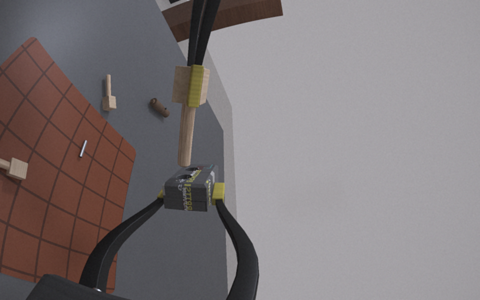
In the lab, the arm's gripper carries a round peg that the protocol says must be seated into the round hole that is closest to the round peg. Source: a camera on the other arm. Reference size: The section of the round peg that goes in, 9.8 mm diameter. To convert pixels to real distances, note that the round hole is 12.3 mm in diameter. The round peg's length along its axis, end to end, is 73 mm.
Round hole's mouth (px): (184, 176)
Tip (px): (183, 165)
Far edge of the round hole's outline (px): (184, 174)
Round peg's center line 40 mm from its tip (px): (188, 114)
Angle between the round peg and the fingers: 0°
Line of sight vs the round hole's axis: 73°
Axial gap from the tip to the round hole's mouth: 10 mm
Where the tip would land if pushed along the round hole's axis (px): (184, 177)
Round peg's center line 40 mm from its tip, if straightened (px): (182, 113)
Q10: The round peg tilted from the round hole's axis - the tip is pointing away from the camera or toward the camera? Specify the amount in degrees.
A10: Away, 10°
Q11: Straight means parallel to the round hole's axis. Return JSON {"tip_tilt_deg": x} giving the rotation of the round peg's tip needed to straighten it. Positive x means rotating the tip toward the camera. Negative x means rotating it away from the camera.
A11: {"tip_tilt_deg": 10}
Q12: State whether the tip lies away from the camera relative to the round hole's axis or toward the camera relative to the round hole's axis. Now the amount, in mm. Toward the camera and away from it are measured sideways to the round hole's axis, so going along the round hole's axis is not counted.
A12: Can't tell exactly from this view: probably between 5 mm toward and 7 mm away. I'd look again from closer, or from another side.
